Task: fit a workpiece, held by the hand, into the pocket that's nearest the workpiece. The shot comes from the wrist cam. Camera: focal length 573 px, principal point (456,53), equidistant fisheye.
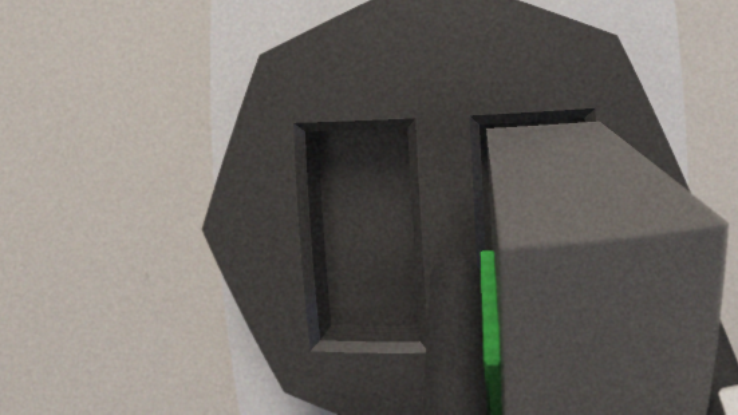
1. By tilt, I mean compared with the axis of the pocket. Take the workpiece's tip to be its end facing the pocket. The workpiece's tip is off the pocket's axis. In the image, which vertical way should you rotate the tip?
Down

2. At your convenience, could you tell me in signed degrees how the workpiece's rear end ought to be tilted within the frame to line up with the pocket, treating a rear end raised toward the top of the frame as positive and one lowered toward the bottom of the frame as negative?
+10°

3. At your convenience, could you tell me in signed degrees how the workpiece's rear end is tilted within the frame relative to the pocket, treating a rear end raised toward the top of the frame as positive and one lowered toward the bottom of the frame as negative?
-10°
